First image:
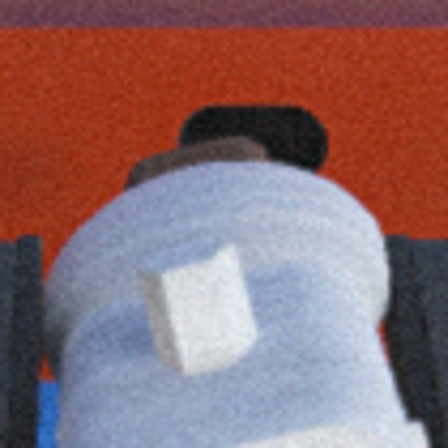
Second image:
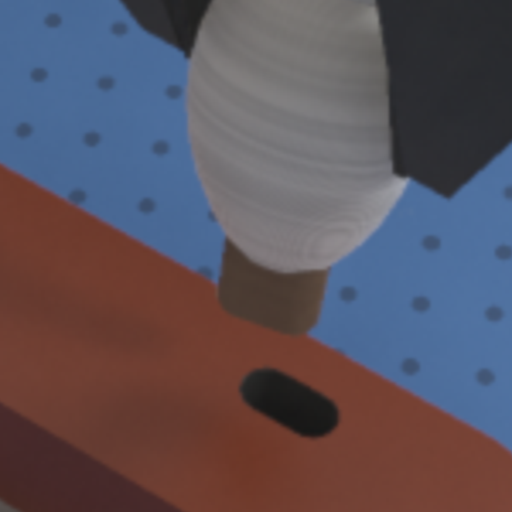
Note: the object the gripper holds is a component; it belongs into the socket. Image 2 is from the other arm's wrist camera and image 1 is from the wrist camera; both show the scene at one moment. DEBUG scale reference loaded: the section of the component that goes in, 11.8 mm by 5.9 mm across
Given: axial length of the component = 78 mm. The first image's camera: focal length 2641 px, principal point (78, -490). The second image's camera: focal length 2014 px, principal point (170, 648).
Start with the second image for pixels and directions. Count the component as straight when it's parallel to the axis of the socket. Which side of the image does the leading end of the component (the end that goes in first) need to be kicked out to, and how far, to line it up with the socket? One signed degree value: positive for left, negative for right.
-2.0°
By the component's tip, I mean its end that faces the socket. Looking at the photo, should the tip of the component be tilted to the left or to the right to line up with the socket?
To the right.
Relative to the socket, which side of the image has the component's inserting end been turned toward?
Left
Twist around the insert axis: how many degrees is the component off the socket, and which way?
13.4°, counterclockwise
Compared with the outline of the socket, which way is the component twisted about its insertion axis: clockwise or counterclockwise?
It's twisted counterclockwise.
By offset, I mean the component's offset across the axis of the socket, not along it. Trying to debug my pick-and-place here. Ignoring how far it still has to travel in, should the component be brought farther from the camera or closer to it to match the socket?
Closer
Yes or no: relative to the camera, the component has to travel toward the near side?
Yes
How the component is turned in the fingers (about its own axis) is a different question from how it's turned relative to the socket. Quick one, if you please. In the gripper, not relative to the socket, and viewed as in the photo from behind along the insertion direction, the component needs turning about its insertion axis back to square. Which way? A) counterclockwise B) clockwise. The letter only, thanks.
B
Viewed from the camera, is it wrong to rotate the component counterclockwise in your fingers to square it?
Yes
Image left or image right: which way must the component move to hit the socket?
Image right
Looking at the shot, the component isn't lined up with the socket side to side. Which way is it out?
Left
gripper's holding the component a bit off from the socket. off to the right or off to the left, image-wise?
to the left
